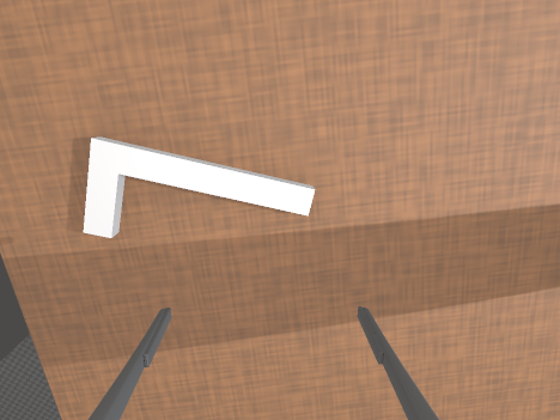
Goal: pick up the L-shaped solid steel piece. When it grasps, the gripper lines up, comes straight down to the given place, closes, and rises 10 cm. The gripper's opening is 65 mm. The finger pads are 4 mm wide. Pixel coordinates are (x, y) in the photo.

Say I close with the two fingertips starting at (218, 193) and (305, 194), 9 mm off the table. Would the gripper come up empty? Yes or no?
Yes
